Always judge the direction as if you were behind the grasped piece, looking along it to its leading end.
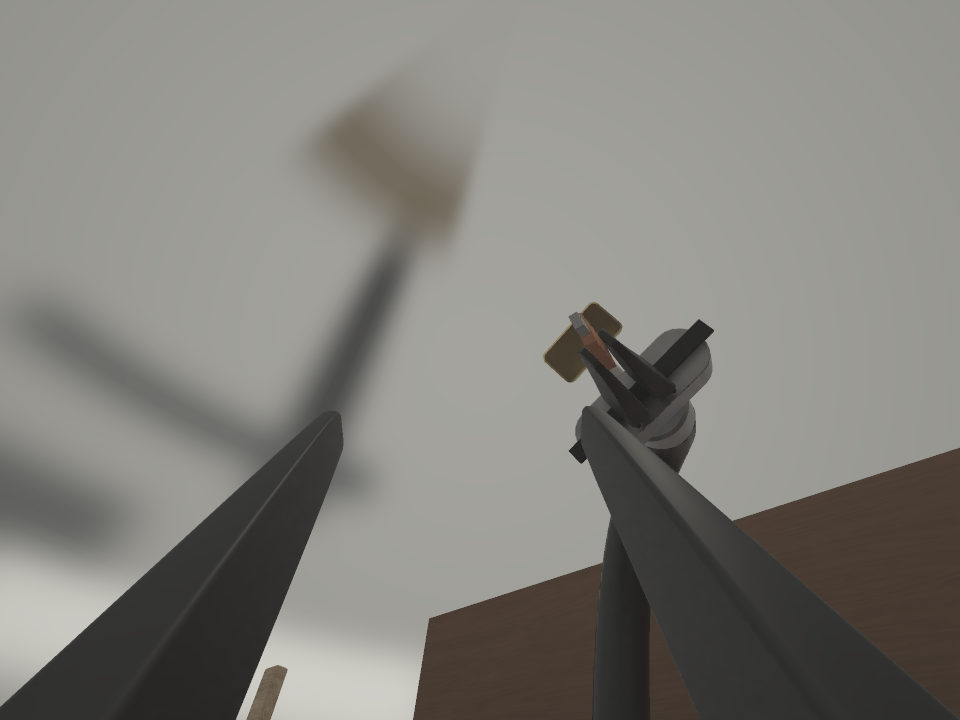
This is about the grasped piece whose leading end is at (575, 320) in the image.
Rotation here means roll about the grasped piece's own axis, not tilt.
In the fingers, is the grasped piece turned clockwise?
No
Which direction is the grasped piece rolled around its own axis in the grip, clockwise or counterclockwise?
Counterclockwise
